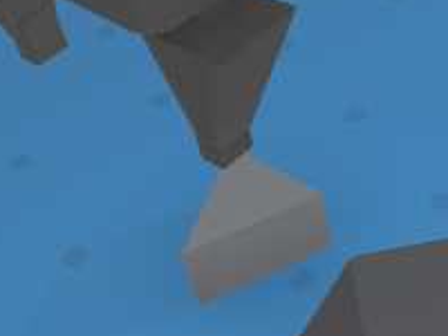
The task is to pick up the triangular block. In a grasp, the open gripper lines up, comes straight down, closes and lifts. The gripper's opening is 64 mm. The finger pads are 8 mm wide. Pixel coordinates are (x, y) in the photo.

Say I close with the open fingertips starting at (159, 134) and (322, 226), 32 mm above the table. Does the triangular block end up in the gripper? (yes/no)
no
